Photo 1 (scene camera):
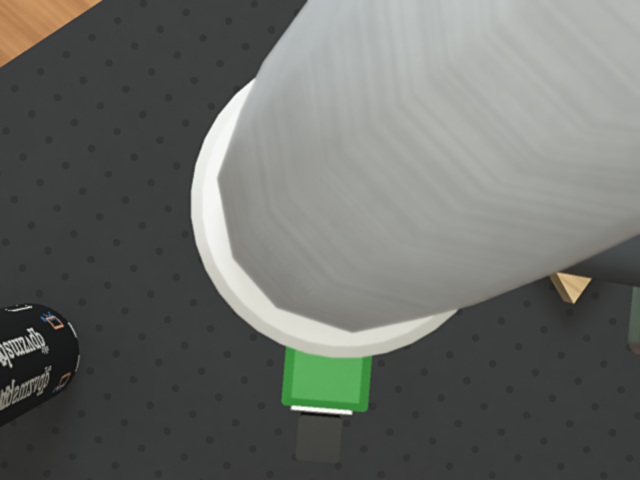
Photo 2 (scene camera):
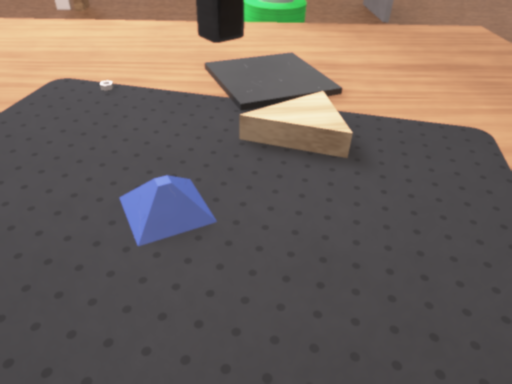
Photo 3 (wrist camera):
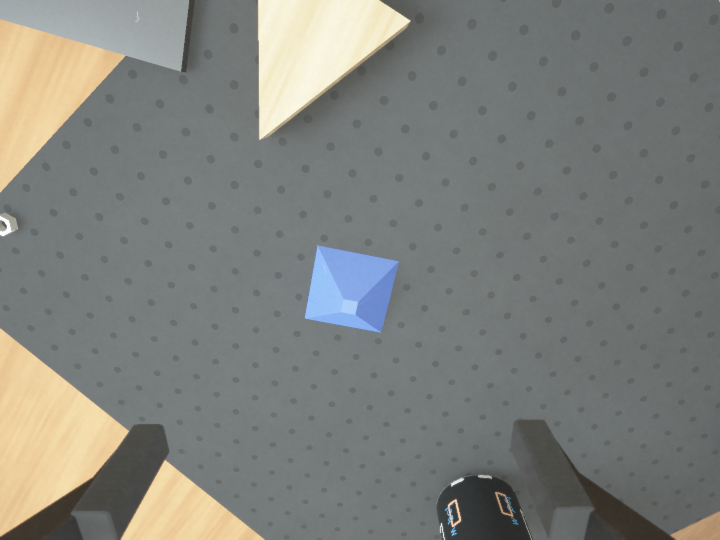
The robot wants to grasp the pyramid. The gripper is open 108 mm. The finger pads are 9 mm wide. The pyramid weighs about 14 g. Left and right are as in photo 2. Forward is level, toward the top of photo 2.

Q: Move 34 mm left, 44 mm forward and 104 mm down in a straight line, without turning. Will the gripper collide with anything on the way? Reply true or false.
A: true
